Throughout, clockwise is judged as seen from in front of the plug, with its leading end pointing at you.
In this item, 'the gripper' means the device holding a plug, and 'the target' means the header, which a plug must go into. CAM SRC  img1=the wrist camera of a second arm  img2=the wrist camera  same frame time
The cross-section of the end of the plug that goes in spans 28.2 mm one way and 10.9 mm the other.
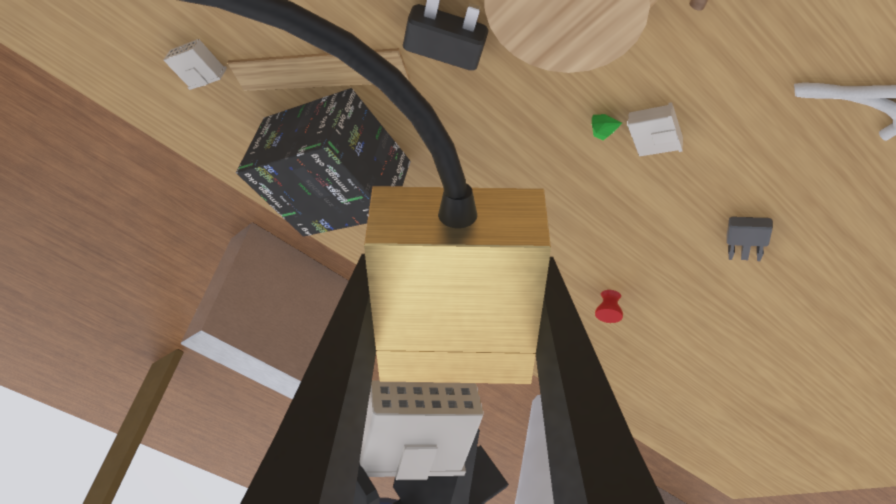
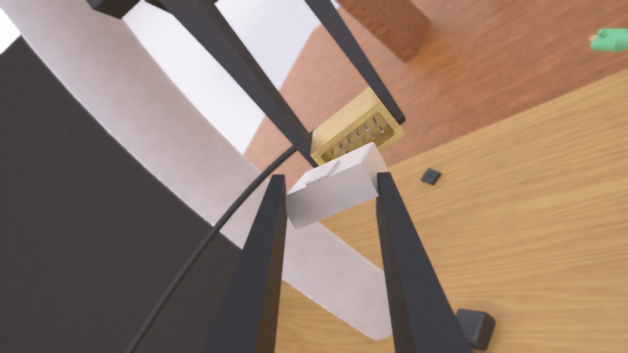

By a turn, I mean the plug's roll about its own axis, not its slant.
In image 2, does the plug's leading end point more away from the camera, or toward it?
Away

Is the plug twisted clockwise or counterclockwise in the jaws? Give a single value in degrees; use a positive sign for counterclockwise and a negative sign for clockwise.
-28
